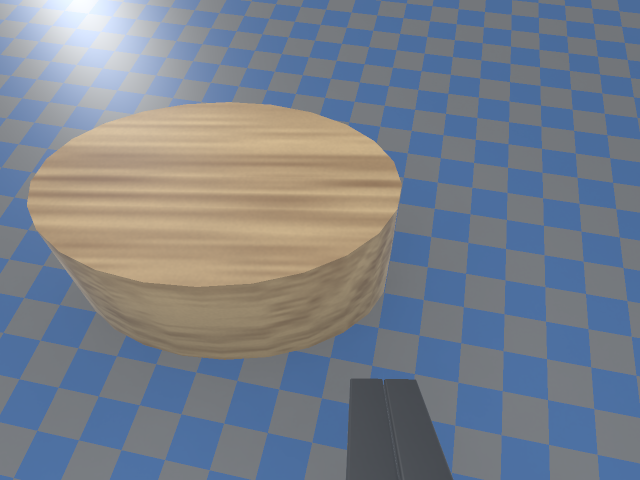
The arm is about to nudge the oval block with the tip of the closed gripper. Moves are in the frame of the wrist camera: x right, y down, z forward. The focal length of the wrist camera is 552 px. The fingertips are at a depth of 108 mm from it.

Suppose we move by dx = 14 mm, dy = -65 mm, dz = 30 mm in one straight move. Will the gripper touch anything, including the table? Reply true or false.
true

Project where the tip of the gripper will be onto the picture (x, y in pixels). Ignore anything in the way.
(423, 116)

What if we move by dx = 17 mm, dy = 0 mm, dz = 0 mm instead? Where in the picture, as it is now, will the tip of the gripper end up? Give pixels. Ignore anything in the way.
(467, 414)

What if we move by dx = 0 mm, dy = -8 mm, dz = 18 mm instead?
(373, 355)
